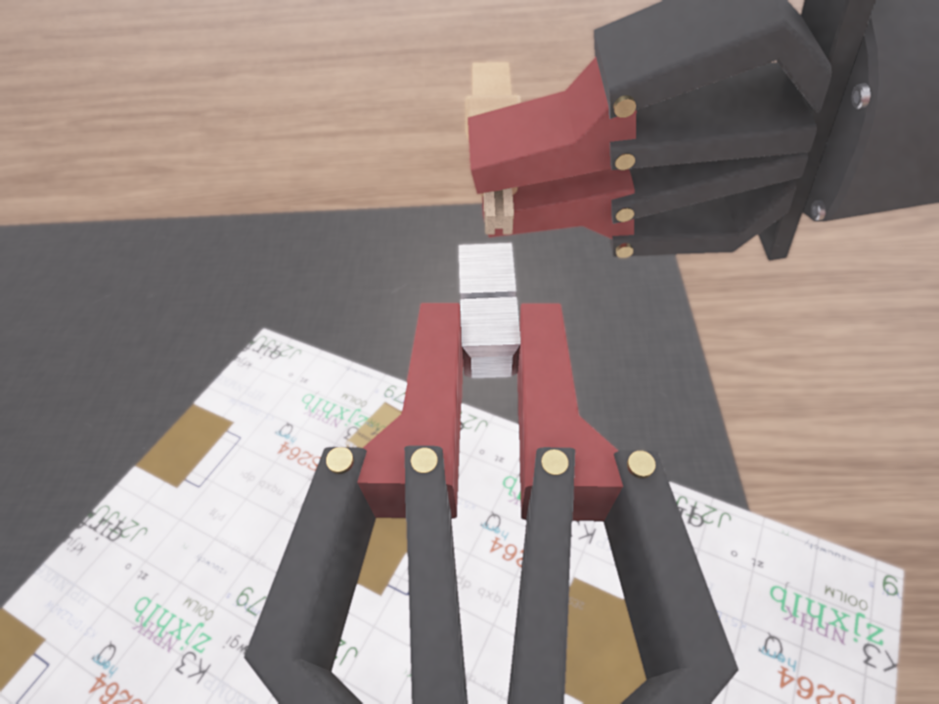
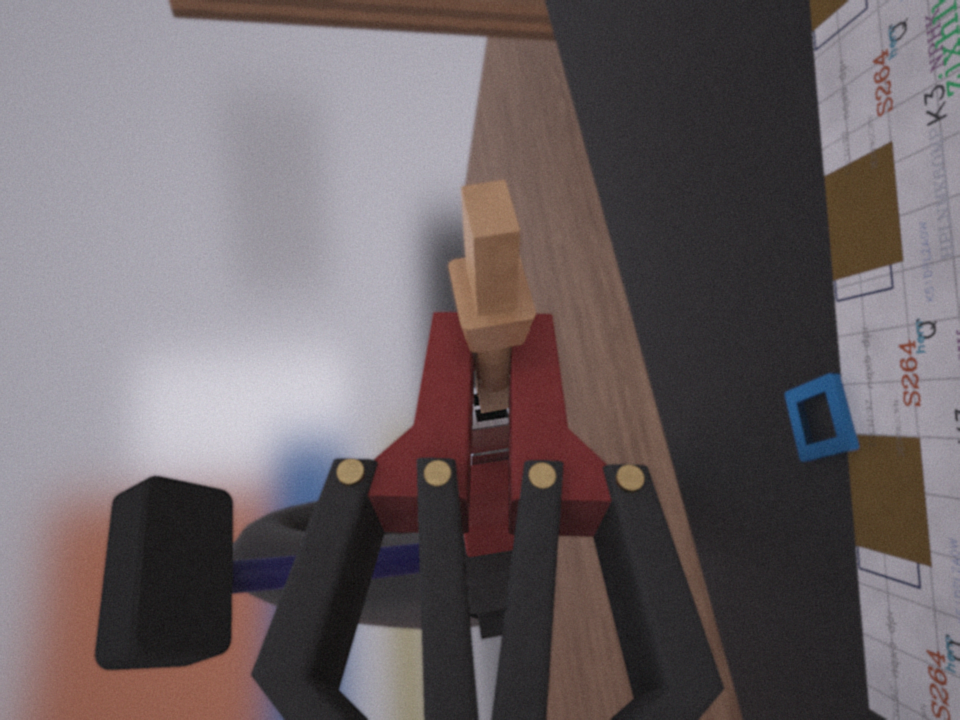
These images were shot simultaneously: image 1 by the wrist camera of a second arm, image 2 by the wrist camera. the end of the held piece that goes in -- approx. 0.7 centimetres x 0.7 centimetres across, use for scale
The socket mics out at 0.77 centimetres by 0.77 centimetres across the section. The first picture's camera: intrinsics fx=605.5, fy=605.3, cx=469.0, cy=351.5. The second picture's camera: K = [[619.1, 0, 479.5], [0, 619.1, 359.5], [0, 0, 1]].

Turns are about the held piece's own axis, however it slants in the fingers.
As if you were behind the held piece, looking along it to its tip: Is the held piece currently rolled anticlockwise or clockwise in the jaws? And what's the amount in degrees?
12 degrees anticlockwise

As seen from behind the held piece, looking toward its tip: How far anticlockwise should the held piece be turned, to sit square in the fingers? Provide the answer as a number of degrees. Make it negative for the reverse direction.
-12

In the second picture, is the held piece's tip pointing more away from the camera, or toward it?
Away

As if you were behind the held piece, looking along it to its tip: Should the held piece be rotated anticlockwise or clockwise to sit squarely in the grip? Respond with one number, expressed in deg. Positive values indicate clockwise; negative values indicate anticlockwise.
+12
